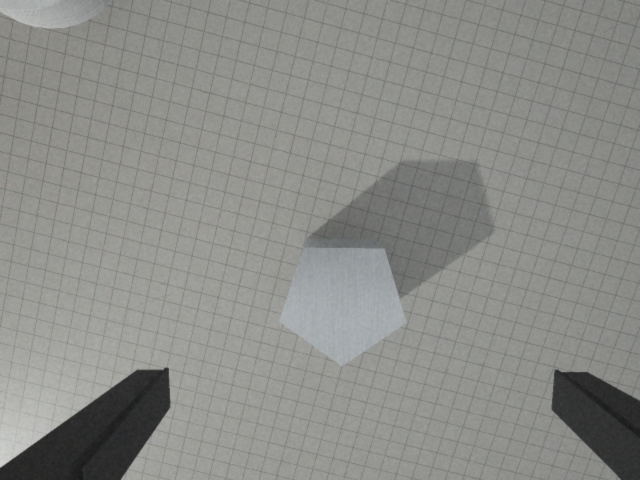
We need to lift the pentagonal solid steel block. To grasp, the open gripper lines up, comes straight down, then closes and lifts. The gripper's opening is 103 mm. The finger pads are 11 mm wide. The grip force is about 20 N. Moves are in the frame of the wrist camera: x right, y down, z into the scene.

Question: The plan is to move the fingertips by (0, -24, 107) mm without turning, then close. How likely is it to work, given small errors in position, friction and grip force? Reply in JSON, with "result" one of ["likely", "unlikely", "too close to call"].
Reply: {"result": "likely"}

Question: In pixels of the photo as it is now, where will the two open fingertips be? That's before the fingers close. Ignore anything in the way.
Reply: (243, 270) and (439, 271)

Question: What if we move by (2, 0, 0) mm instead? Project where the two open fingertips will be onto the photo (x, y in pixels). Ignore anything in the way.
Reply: (177, 387) and (560, 389)

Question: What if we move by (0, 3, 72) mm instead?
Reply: (228, 335) and (461, 336)

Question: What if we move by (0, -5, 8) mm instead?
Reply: (180, 359) and (536, 361)

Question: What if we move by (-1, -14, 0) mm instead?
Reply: (166, 334) and (549, 336)

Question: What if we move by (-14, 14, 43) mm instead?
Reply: (173, 385) and (449, 386)

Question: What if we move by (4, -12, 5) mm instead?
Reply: (188, 338) and (555, 340)

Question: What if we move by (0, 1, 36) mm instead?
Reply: (206, 353) and (495, 355)
